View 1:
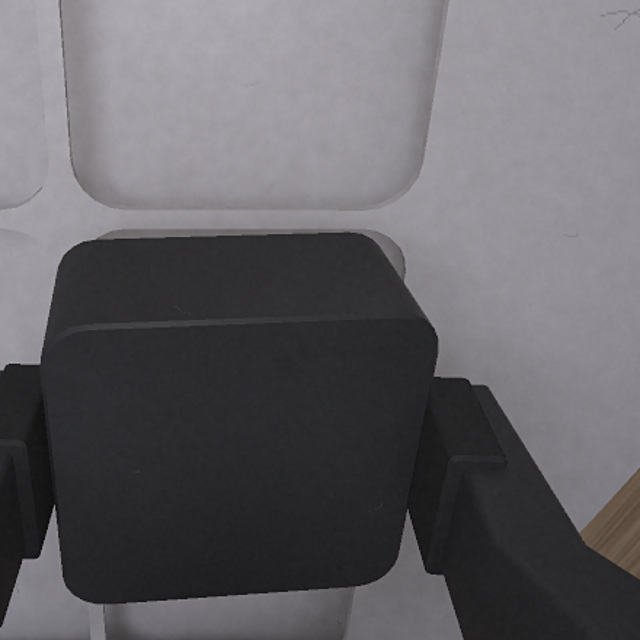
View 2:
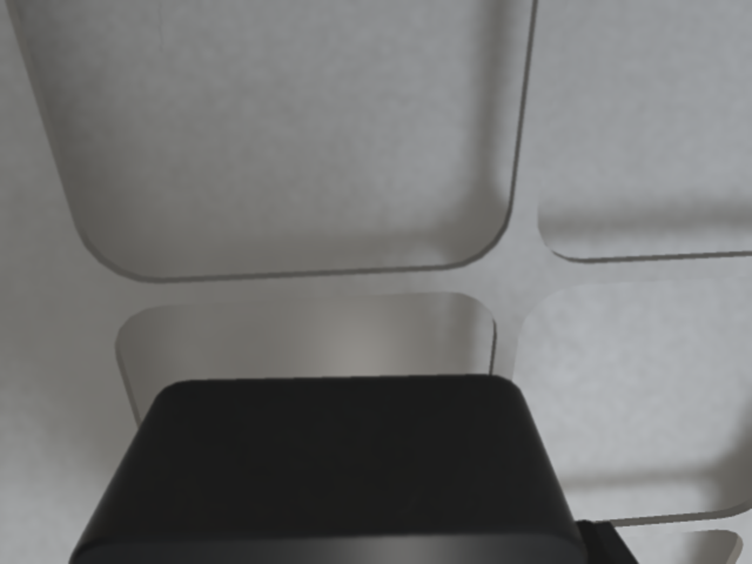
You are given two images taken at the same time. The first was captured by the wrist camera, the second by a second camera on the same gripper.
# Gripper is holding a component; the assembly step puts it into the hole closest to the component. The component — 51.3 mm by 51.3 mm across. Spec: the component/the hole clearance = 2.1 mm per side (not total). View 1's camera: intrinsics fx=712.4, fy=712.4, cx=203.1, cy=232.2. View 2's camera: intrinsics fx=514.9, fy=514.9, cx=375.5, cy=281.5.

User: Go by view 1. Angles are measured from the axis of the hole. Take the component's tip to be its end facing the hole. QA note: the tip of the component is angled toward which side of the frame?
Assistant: Left
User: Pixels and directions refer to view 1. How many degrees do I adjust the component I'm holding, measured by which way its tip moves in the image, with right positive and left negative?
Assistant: 4°
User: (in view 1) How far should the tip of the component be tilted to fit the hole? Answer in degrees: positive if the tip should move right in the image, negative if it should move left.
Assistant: +4°
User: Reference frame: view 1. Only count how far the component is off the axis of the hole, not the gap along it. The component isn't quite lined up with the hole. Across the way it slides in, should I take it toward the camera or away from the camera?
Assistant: away
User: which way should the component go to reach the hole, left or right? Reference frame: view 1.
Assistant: right
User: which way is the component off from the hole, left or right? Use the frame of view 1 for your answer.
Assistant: left
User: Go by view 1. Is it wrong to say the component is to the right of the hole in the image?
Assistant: Yes
